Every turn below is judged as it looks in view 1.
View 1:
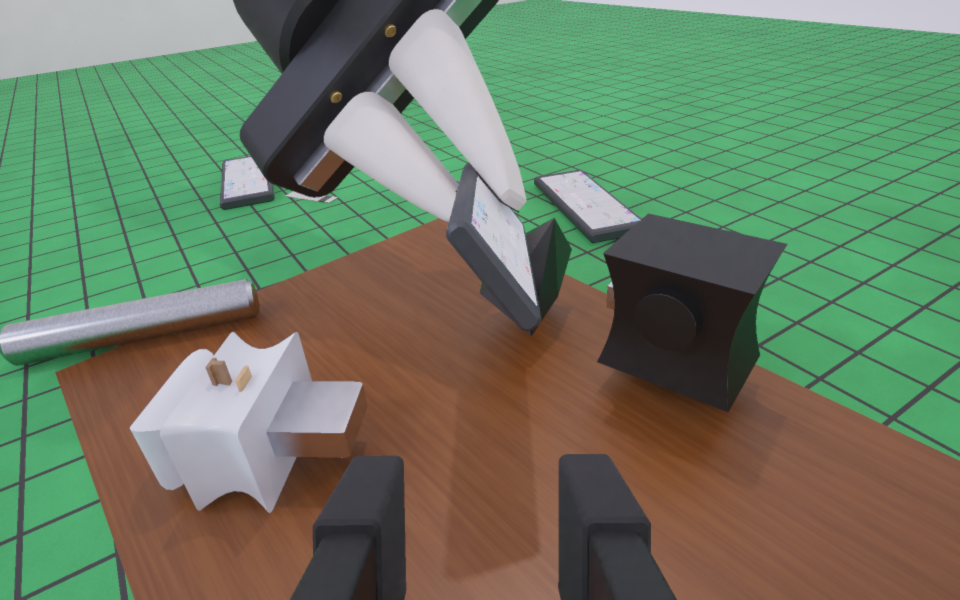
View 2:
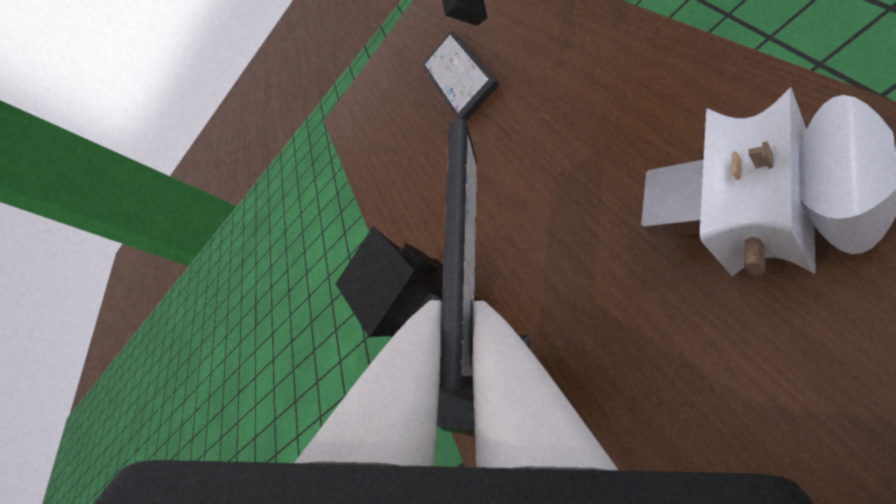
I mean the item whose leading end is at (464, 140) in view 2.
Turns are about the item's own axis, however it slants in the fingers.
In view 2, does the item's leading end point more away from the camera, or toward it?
Away

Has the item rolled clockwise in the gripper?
Yes

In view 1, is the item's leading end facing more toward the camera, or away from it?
Toward
